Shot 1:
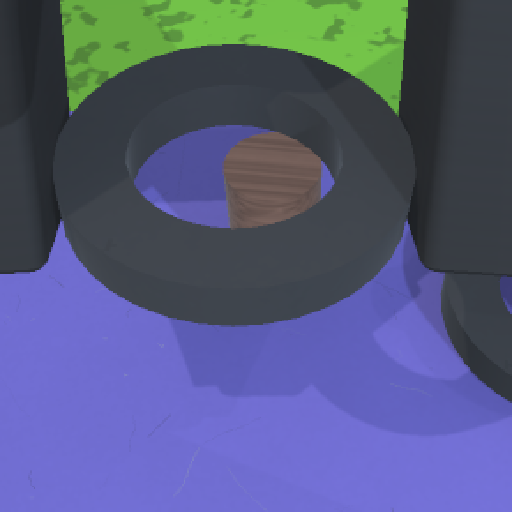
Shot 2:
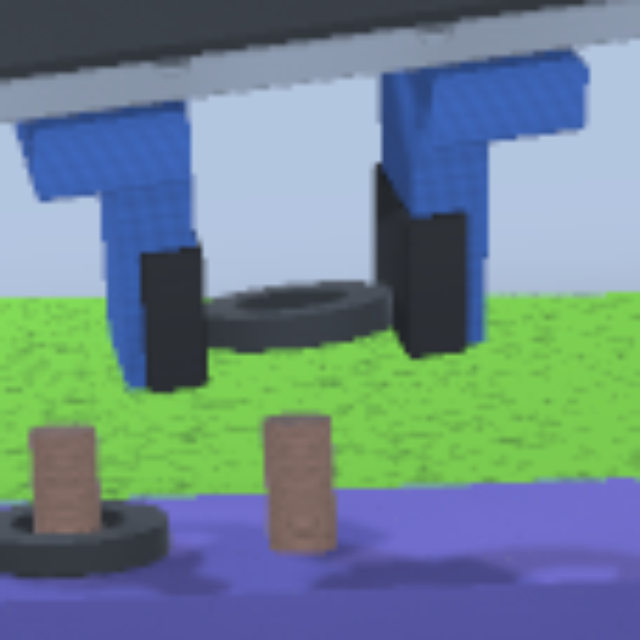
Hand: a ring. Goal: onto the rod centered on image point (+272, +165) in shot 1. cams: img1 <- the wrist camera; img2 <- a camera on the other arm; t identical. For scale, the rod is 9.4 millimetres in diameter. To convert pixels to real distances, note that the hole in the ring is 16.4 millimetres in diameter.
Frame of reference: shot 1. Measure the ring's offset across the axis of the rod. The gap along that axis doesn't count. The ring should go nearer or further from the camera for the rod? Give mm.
Further, 12.4 mm.
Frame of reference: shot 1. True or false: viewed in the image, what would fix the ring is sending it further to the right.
True
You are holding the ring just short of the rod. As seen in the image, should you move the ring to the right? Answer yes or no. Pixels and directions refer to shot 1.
Yes
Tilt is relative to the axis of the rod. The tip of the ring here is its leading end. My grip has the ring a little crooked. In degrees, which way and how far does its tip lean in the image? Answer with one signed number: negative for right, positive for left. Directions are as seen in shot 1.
3°
